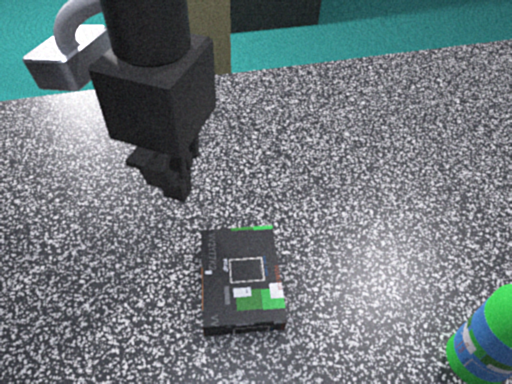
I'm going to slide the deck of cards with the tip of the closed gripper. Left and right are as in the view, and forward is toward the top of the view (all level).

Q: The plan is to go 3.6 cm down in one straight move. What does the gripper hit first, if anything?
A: The table
